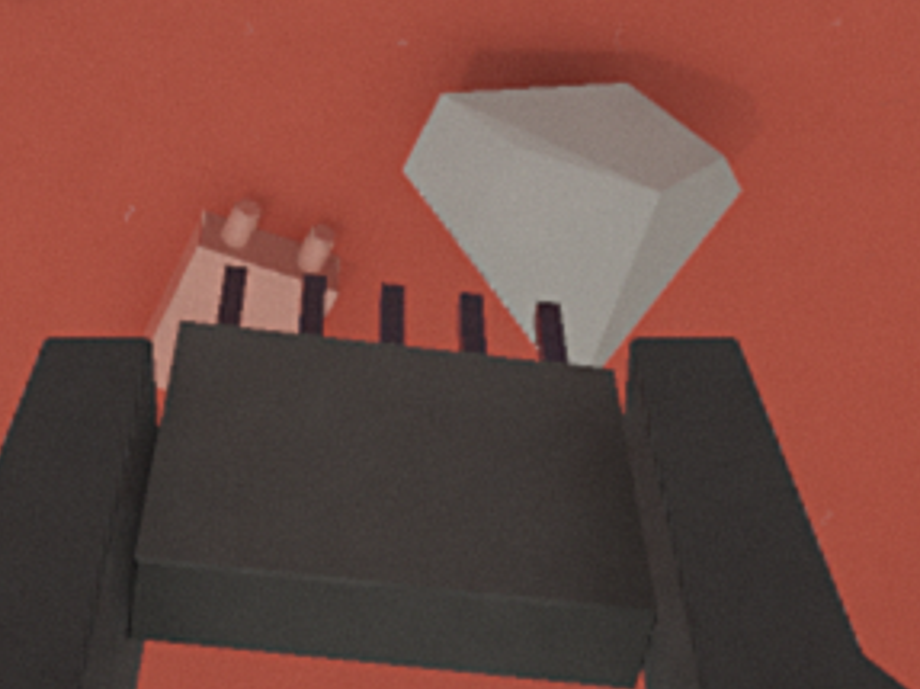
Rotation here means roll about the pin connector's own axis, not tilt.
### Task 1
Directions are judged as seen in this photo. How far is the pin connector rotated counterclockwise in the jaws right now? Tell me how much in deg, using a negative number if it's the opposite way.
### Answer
-8
